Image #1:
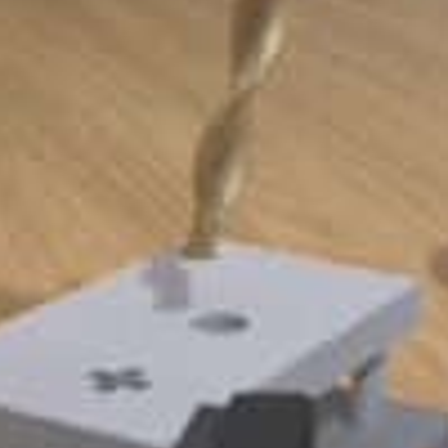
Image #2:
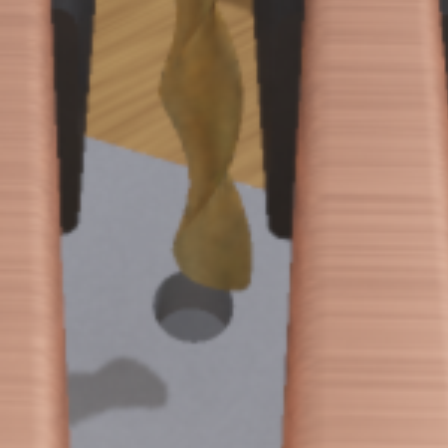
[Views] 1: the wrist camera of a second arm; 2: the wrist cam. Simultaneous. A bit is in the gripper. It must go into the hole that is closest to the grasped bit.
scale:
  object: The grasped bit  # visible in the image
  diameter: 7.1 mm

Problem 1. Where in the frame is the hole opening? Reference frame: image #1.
(220, 323)
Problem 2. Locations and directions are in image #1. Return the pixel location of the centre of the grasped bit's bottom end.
(197, 255)
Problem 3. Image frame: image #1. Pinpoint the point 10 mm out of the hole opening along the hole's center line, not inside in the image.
(219, 250)
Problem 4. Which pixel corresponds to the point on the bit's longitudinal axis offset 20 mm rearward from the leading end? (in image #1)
(238, 104)
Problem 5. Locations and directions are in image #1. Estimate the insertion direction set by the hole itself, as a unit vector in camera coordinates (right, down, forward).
[-0.05, 0.90, 0.44]
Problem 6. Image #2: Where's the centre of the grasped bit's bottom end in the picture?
(213, 274)
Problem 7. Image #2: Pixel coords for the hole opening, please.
(193, 305)
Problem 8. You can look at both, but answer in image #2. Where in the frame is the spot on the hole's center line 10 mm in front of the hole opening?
(195, 247)
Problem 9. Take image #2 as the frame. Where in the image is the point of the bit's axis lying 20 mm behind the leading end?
(201, 97)
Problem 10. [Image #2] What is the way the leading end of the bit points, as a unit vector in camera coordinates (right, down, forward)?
[0.07, 0.88, 0.47]
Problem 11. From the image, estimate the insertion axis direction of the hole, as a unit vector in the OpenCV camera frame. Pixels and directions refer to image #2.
[0.00, 0.73, 0.68]
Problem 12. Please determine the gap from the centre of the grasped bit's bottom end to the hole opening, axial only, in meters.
0.0096 m
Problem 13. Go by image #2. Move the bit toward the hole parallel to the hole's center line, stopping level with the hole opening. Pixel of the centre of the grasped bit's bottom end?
(210, 329)
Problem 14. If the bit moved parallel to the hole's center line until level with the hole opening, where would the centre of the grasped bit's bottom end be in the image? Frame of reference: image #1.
(199, 326)
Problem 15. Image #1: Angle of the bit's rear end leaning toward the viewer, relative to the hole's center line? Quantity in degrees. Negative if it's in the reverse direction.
-0.6
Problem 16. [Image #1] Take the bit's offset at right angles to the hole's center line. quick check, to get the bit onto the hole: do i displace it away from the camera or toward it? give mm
away from the camera, 1.0 mm
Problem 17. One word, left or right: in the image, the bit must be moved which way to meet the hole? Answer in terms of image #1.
right
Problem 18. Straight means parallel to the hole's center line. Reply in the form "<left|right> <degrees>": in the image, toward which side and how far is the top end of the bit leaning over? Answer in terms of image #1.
right 15.4
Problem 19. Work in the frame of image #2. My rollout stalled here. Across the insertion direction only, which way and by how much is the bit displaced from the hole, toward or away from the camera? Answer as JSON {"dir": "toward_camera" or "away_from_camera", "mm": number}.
{"dir": "toward_camera", "mm": 2.3}
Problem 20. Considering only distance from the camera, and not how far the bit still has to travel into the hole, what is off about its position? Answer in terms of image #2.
It is too close to the camera
